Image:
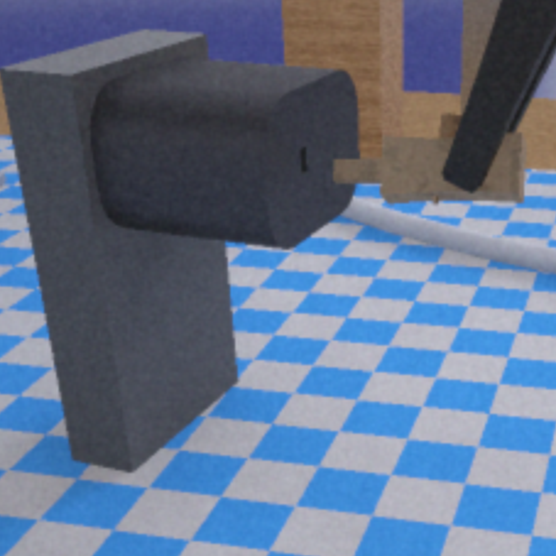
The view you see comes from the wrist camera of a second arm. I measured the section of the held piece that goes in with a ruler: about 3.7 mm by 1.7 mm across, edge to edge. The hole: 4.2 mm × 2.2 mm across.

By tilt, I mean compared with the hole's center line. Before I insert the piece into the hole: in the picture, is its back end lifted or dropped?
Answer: Lifted
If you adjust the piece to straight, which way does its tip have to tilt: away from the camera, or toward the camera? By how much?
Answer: Away from the camera, 5 degrees
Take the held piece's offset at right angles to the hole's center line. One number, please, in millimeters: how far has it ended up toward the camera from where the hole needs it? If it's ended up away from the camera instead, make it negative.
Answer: -2.2 mm
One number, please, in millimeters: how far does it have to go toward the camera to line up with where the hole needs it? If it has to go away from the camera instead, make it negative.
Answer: +2.2 mm
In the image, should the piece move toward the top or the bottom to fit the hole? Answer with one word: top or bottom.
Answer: top
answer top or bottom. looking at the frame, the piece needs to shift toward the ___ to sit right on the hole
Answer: top
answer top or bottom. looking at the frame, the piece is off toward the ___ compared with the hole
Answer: bottom
